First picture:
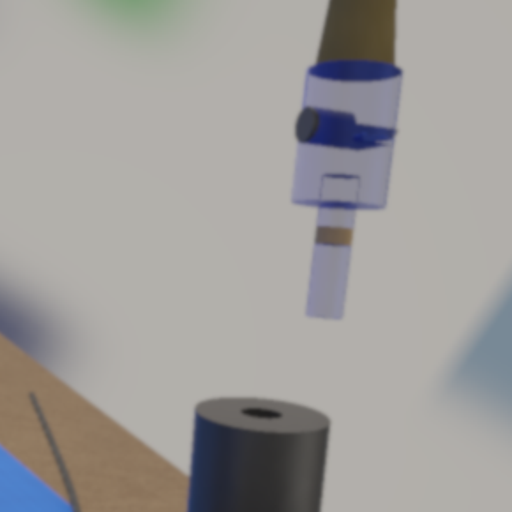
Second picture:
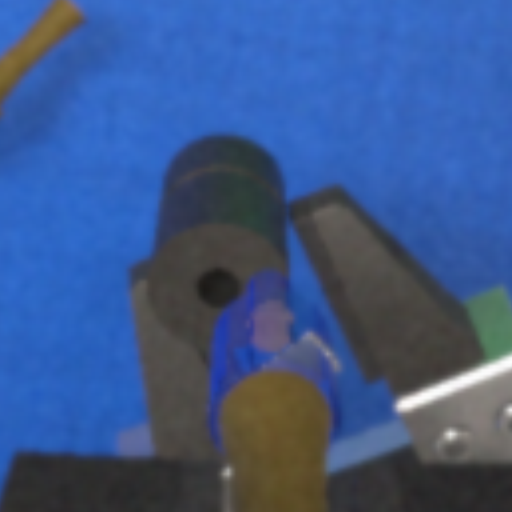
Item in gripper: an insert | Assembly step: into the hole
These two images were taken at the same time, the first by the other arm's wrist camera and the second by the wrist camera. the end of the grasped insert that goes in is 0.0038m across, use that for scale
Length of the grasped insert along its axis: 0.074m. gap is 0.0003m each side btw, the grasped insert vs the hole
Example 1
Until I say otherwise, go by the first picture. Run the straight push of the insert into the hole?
Not yet. Tilt the insert's rear end 5.9° toward the viewer, pivoting on its tip. Move the insert 5.4 mm to the left and 4.7 mm toward the viewer. Then push it straight in.
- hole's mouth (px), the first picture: (261, 413)
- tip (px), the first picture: (323, 317)
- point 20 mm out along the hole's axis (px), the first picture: (279, 221)
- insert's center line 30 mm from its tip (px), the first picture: (359, 28)
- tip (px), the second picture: (269, 288)
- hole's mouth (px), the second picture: (218, 288)
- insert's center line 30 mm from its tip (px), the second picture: (276, 449)
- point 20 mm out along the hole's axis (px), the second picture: (212, 398)
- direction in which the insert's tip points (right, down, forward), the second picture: [0.03, -0.17, 0.98]
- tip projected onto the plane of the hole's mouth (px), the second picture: (268, 239)
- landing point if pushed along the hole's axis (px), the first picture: (314, 408)

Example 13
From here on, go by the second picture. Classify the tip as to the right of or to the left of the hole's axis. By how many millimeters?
right, 4.7 mm
